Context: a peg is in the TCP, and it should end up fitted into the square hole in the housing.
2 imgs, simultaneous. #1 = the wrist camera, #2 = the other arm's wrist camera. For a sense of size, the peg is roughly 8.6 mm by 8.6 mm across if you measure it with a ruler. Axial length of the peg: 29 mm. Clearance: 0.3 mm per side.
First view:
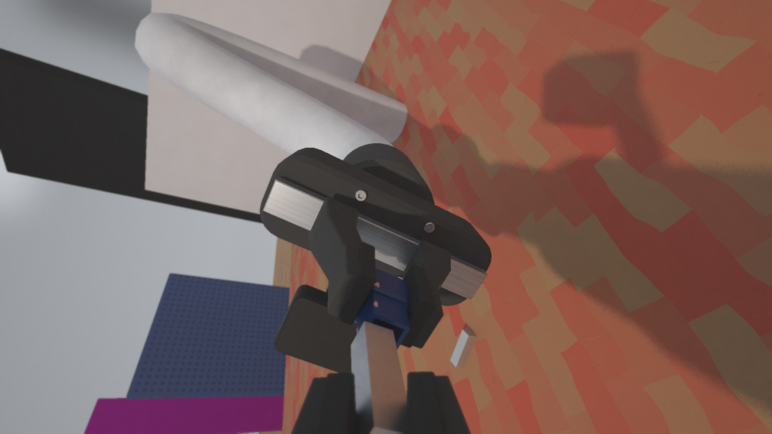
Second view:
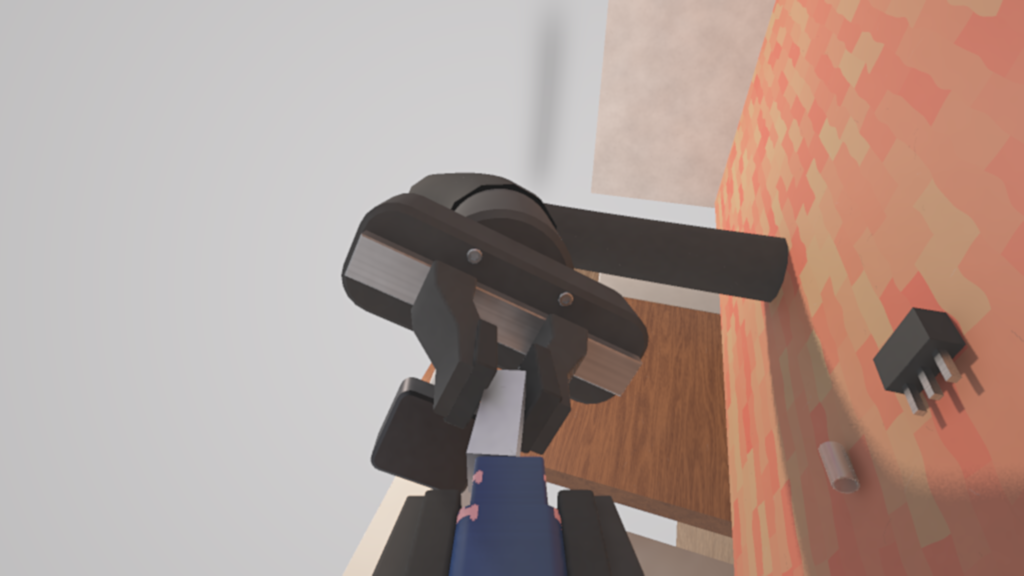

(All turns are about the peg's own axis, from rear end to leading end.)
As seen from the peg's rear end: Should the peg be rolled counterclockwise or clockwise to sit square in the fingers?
Counterclockwise
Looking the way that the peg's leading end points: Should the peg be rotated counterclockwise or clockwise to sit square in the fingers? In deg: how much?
27° counterclockwise
